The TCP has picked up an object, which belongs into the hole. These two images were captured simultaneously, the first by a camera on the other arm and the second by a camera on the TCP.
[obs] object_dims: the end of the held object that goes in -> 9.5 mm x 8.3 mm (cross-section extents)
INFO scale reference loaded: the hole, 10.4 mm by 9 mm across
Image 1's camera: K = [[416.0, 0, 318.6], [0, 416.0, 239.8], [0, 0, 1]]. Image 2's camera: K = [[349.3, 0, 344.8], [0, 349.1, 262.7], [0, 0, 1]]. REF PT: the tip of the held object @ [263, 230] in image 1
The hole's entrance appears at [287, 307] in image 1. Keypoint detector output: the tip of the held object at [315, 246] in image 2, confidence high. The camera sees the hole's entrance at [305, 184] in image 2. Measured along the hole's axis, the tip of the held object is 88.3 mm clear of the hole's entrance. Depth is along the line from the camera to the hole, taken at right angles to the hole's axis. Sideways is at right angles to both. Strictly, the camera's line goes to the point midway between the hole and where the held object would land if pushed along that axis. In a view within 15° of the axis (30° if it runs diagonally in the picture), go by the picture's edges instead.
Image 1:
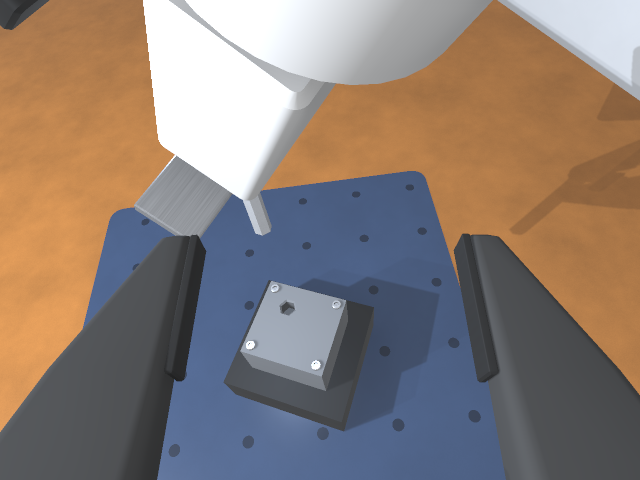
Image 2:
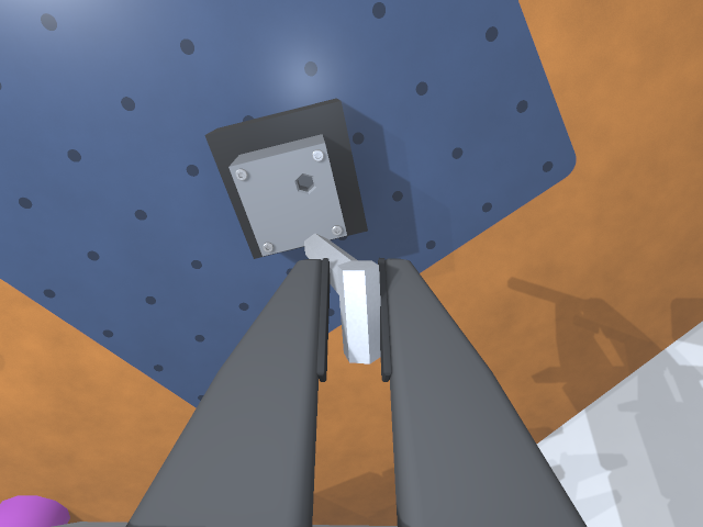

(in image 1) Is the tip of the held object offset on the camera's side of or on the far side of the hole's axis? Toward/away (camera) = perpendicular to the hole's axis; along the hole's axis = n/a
Far side

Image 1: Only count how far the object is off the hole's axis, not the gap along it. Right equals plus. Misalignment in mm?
2.1 mm

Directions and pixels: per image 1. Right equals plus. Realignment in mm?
-2.1 mm

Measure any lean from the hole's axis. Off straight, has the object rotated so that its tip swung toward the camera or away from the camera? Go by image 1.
Toward the camera

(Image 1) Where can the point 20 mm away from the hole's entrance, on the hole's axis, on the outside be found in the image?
[283, 294]

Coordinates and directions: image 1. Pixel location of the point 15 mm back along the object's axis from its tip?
[255, 207]

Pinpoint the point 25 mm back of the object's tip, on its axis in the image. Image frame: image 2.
[332, 261]

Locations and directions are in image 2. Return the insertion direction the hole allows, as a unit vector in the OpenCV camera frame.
[-0.10, -0.46, 0.88]

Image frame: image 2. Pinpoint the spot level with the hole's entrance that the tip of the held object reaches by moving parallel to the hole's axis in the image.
[311, 182]

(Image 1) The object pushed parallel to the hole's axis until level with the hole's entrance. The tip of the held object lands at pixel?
[289, 302]

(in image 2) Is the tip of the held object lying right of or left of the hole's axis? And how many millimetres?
3.5 mm right

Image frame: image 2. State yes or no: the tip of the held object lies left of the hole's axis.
No
